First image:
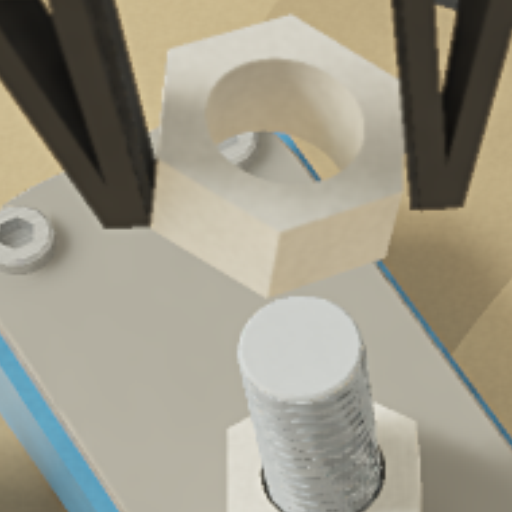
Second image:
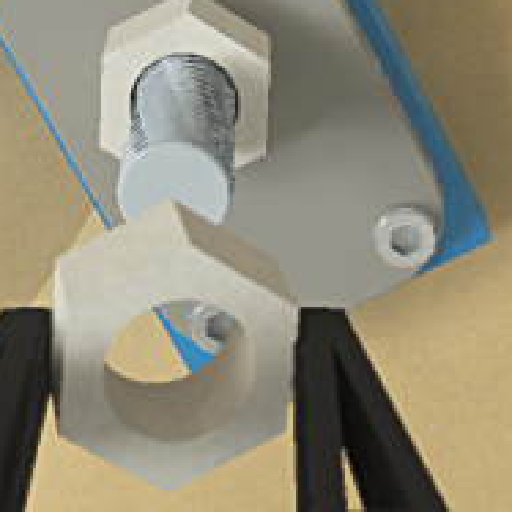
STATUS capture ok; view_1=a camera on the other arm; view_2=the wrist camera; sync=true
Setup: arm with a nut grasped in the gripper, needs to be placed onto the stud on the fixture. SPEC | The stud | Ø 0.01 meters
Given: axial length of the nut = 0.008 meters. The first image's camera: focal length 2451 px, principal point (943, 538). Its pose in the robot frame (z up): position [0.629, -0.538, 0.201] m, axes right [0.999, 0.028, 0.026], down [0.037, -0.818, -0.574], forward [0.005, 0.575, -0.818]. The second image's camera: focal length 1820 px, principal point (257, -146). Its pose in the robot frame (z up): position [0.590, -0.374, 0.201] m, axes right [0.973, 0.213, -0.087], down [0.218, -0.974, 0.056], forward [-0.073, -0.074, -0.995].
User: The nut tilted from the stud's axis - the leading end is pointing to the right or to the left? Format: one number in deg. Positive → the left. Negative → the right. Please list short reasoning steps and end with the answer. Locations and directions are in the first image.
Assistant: Leading end at (272, 192)
10 mm back along its center line: (288, 107)
If it were straight, that would be at (257, 108)
The difference has a component of 30.1 px to the right
At about 15.16 px/mm, that's 30.1 / 15.16 = 2.0 mm
Its back end leans asin(2.0 / 10) = 12° that way, so its leading end points to the left
Answer: +12
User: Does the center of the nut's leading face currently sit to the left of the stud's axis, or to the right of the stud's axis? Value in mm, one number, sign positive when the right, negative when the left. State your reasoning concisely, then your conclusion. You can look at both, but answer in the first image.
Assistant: Leading end at (272, 192), stud at (300, 345)
Gap along the axis ≈ 21.5 mm
Pushed straight on, it lands at (300, 345)
Its miss has a component of 0.3 px to the left
Scale that way ≈ 13.0 px/mm
Offset = 0.3 / 13.0 = 0.0 mm
Answer: 0.0
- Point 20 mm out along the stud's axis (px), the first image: (275, 204)
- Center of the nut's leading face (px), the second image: (161, 315)
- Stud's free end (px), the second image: (174, 195)
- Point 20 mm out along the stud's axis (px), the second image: (162, 306)
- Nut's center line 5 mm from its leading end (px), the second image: (171, 347)
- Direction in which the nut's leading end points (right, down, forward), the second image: [-0.20, -0.21, 0.96]
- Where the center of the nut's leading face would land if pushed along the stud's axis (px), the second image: (174, 195)
